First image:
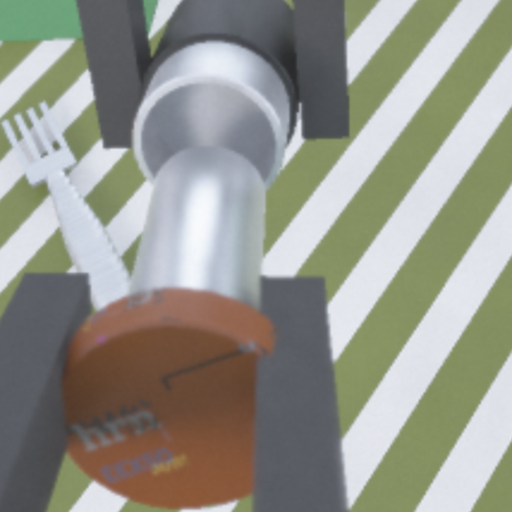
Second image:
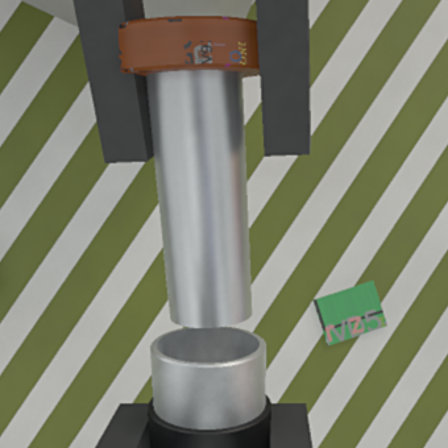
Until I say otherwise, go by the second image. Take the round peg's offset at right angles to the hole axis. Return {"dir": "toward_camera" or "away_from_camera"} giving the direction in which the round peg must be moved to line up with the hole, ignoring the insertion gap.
{"dir": "toward_camera"}

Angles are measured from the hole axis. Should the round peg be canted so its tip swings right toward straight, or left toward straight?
Left

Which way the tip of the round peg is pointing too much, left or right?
It points too much to the right.

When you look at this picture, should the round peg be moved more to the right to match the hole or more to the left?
left

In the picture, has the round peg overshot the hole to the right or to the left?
It has overshot to the right.
